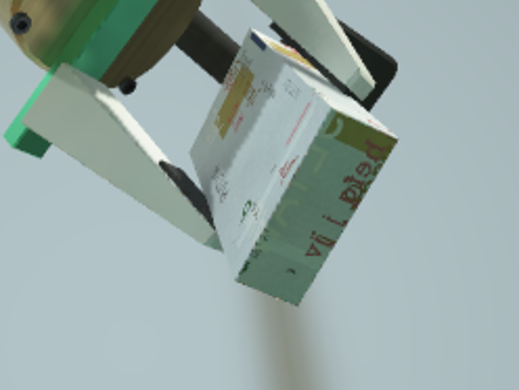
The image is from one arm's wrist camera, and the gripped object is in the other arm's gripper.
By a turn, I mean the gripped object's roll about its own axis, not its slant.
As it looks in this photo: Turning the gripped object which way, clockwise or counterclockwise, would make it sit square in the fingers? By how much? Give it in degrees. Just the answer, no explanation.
14° clockwise
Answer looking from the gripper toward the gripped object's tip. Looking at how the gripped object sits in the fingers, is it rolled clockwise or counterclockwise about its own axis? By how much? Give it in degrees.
14° clockwise
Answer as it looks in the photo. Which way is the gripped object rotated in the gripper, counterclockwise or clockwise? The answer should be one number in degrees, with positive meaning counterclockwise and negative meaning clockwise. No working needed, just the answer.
14
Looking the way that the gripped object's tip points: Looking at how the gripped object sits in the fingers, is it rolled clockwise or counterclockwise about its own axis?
clockwise
